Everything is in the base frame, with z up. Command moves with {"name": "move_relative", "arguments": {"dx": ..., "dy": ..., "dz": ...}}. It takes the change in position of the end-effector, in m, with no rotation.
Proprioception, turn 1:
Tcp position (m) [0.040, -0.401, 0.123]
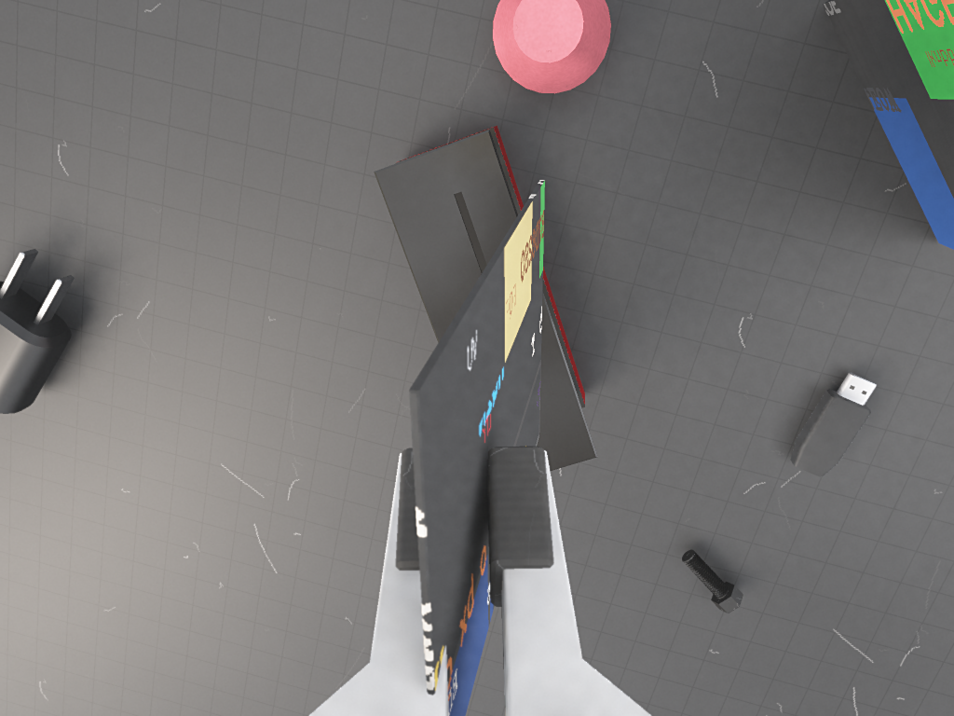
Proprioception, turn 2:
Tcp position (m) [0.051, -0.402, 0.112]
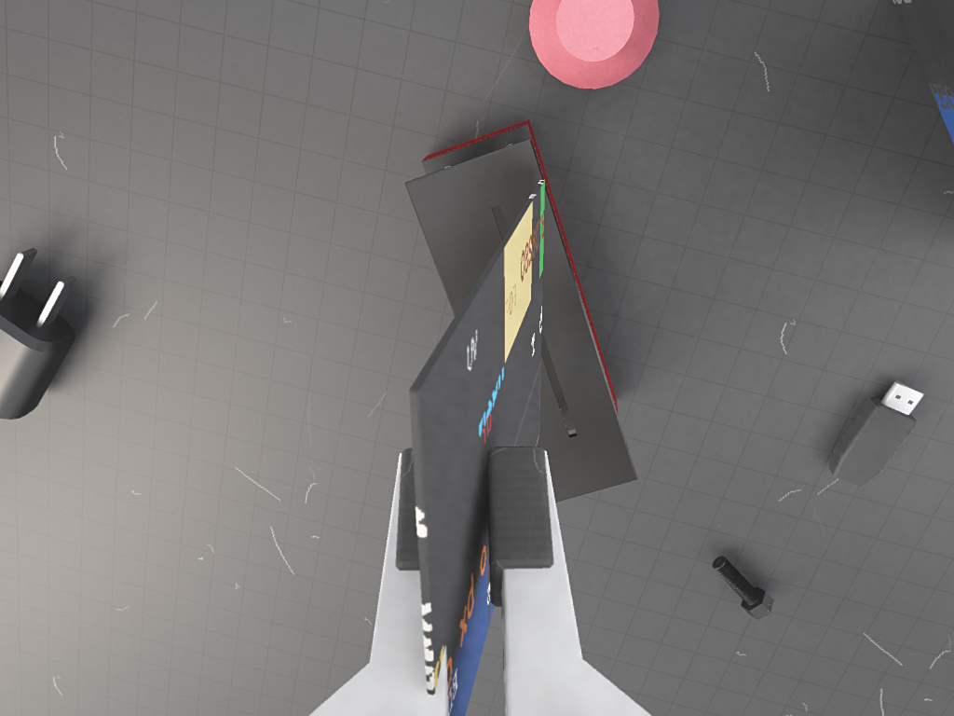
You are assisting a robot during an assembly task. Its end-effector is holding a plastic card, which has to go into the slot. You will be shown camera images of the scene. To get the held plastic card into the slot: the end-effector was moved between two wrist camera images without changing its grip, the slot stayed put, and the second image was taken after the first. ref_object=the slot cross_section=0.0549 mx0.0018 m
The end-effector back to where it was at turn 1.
{"name": "move_relative", "arguments": {"dx": -0.011, "dy": 0.001, "dz": 0.011}}
